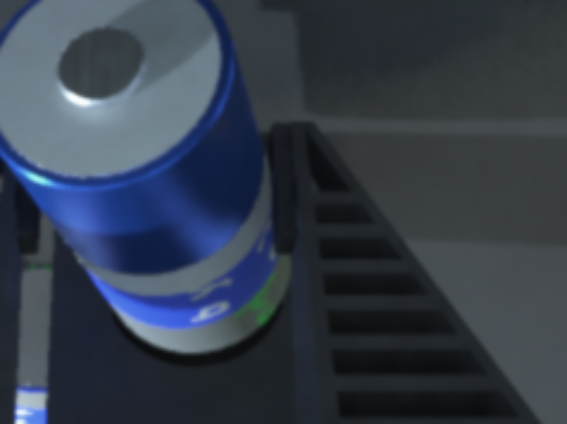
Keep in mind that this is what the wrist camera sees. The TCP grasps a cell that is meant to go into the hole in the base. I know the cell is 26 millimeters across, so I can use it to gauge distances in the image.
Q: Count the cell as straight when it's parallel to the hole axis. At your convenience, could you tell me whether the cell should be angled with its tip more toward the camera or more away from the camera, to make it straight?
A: Toward
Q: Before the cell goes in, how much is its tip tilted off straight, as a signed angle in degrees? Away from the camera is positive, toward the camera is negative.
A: +2.0°
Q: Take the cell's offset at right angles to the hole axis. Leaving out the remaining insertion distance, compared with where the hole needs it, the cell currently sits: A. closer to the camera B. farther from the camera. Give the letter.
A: A
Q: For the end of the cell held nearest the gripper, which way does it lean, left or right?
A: left
